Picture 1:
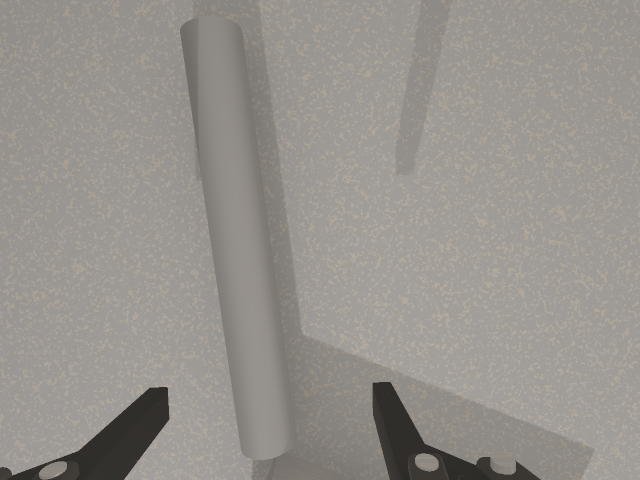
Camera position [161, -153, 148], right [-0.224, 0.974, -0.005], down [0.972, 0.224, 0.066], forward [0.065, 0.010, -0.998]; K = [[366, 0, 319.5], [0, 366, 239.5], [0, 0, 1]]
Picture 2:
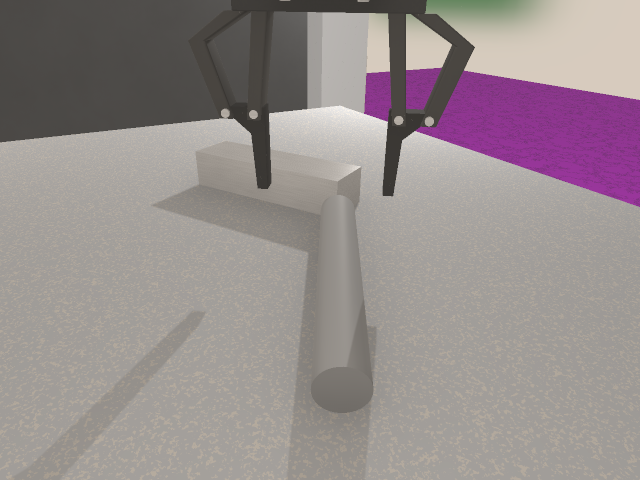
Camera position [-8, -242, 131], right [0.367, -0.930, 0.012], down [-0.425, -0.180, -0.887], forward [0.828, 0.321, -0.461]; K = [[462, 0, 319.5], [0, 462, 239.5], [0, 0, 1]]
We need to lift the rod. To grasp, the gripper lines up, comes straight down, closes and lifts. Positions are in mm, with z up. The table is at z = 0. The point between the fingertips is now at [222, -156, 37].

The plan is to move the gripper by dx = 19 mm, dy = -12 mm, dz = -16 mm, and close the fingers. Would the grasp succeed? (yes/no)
no

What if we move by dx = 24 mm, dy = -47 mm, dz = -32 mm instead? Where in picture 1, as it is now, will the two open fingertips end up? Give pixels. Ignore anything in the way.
[75, 393] and [234, 390]

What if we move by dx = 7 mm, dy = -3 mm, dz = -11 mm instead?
[170, 404] and [355, 400]
